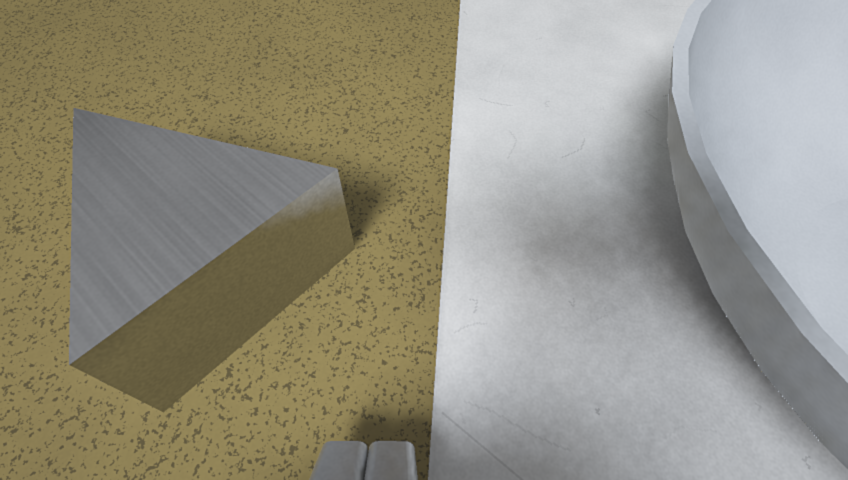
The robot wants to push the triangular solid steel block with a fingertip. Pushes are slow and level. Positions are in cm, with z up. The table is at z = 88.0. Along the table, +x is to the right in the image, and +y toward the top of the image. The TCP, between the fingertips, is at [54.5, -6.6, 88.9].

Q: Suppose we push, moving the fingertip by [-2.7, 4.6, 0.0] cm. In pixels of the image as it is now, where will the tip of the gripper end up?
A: [276, 261]

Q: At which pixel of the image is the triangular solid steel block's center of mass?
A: [196, 239]

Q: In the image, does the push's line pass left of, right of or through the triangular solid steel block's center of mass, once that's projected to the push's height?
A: Right of it

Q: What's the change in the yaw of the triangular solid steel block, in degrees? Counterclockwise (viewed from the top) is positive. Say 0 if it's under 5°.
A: 13
